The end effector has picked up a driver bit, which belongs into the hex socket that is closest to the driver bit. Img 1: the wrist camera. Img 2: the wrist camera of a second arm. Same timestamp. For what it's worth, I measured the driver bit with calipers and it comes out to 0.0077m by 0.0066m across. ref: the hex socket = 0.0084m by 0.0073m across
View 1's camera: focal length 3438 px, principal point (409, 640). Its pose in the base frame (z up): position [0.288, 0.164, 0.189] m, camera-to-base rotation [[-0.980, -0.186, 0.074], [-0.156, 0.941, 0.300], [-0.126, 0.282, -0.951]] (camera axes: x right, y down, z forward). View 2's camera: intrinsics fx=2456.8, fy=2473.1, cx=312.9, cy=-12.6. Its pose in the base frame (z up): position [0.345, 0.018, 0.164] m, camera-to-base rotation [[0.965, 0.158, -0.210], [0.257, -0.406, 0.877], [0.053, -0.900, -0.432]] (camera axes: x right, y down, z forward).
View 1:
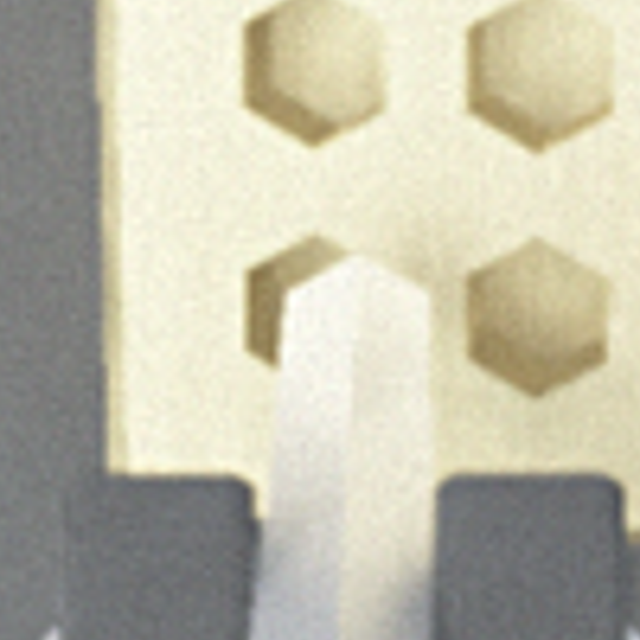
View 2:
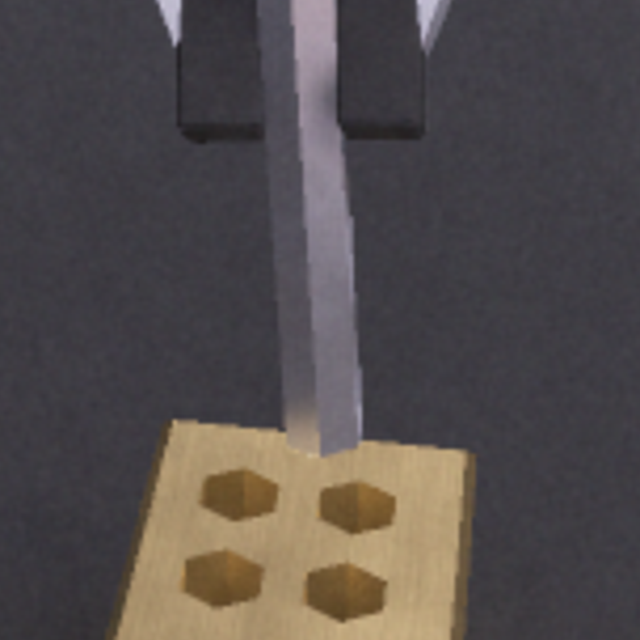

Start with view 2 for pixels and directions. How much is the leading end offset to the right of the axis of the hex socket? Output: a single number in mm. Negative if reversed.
-3

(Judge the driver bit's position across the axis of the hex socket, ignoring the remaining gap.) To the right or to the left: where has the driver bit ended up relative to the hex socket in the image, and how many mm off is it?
To the left, 3 mm

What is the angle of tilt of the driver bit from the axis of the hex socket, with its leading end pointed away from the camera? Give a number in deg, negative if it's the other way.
-8

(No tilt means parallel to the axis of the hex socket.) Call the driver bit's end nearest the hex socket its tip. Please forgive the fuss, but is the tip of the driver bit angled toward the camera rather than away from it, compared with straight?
Yes

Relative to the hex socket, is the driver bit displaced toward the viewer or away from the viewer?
Toward the viewer

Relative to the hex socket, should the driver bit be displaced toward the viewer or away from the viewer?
Away from the viewer

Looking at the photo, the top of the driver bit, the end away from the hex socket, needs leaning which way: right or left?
right
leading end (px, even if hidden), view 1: (359, 329)
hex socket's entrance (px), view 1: (315, 313)
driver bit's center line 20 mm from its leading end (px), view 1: (352, 480)
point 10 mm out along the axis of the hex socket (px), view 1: (282, 354)
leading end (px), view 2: (324, 441)
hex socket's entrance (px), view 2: (356, 507)
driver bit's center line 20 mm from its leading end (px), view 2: (312, 240)
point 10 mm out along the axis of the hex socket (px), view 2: (363, 418)
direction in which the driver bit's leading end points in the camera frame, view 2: [0.06, 0.95, 0.30]
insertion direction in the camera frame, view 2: [-0.05, 0.90, 0.43]
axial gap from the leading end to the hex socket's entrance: 8 mm
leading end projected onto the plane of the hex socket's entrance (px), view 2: (320, 508)
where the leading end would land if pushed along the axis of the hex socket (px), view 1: (381, 299)
